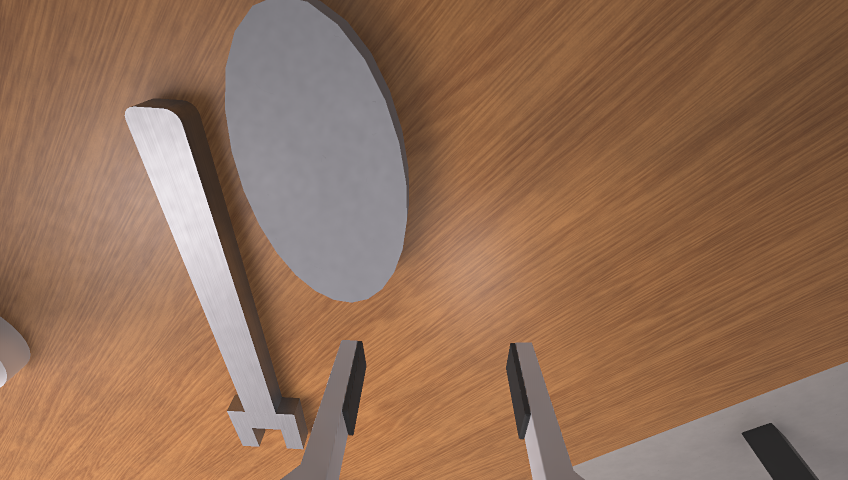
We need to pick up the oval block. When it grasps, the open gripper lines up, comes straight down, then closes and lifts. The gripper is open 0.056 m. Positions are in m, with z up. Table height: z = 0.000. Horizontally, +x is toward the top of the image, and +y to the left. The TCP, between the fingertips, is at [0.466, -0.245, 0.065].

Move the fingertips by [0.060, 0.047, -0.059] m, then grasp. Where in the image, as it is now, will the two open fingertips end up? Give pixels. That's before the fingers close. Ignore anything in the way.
[267, 151] and [394, 150]

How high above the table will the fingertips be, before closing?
0.007 m

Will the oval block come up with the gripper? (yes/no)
no
